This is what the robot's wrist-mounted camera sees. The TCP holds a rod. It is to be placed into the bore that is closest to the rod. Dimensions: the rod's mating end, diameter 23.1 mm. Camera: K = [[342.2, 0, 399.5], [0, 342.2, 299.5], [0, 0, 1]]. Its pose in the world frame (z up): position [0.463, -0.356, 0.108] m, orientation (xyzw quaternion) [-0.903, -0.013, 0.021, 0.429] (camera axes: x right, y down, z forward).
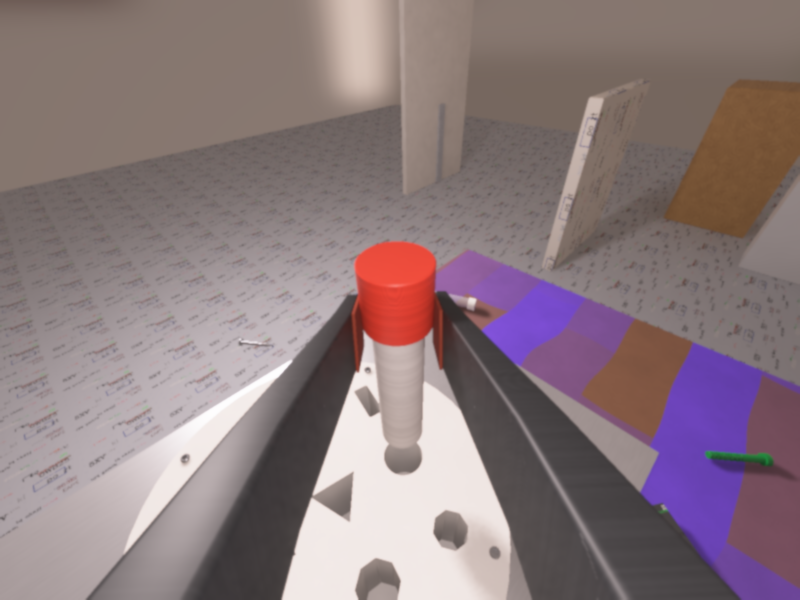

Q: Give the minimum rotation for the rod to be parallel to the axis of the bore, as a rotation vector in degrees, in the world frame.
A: [0, 0, 0]

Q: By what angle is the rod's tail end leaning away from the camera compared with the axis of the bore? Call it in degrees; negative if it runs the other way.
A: 0

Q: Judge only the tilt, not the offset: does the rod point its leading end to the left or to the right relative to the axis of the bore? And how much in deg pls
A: 0°

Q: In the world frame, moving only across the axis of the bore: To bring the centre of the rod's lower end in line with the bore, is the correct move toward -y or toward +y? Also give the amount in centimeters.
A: +y, 0.01 cm

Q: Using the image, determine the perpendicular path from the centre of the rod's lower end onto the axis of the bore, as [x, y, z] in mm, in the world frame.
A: [-0.1, 0.1, 0.0]

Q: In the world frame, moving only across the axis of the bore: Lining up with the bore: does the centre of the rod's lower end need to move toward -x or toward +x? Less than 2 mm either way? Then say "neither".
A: neither

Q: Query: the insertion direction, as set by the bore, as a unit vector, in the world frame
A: [0.00, 0.00, -1.00]

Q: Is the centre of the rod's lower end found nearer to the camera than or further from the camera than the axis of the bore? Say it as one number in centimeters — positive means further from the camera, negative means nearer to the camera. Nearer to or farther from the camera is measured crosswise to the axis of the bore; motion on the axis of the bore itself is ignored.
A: -0.01
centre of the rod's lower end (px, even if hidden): (402, 430)
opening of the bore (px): (403, 455)
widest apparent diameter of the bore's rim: 39 px
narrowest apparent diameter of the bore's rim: 38 px
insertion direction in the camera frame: [0.03, 0.78, 0.63]
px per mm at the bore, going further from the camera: 1.6
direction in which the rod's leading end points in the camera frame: [0.03, 0.78, 0.63]
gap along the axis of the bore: 3.00 cm
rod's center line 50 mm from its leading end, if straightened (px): (400, 374)
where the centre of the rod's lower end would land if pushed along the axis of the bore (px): (403, 455)
